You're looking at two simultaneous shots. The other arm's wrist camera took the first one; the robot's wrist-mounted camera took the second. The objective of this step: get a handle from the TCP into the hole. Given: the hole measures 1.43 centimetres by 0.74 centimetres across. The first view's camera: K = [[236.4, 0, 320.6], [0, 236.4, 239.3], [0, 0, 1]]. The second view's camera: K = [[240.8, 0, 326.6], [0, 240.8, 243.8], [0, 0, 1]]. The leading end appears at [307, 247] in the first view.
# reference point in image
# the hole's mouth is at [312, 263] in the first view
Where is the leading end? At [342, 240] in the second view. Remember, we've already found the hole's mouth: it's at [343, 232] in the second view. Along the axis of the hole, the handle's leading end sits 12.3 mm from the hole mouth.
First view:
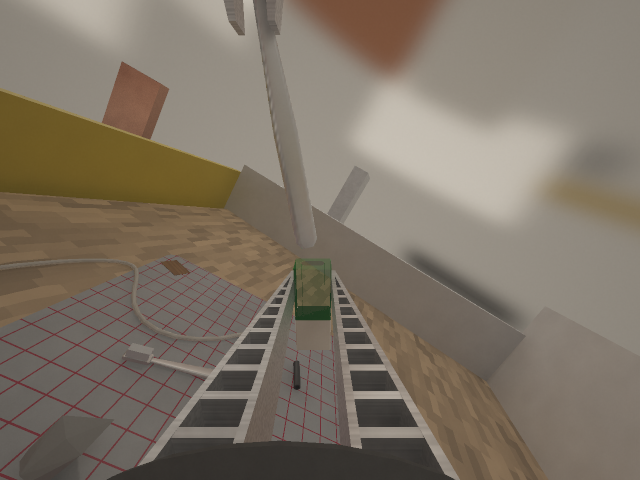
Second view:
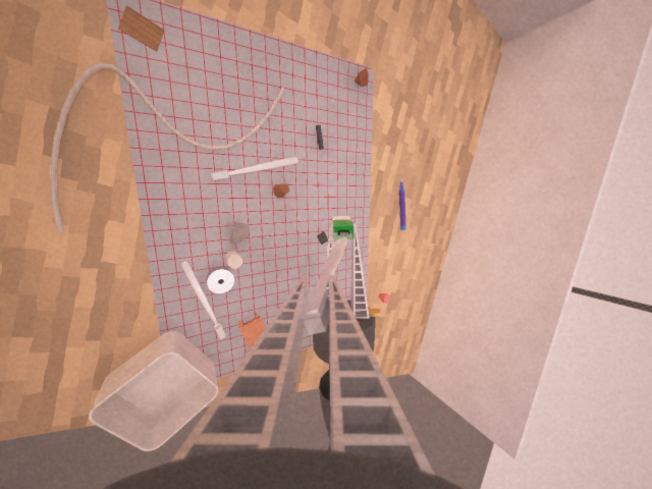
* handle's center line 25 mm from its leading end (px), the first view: [299, 204]
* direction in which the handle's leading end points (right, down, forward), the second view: [0.17, -0.26, 0.95]
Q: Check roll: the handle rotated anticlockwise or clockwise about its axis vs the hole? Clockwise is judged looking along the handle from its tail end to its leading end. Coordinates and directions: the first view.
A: anticlockwise
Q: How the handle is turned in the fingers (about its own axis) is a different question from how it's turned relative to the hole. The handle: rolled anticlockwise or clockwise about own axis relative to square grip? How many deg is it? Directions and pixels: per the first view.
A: 21° anticlockwise
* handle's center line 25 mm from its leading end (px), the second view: [339, 246]
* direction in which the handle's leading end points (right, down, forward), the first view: [0.17, 0.95, 0.27]
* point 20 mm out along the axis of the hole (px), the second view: [345, 237]
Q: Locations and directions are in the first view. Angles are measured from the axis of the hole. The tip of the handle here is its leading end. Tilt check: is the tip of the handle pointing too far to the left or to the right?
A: right
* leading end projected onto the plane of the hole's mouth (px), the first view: [308, 266]
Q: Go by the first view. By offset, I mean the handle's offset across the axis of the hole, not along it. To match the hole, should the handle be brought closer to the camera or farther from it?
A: Farther
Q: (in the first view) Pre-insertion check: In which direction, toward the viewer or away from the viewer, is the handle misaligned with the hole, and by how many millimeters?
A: Toward the viewer, 4.6 mm
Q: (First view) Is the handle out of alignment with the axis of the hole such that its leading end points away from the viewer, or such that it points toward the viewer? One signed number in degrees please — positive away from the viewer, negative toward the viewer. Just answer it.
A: -2
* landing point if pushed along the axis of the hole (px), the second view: [341, 237]
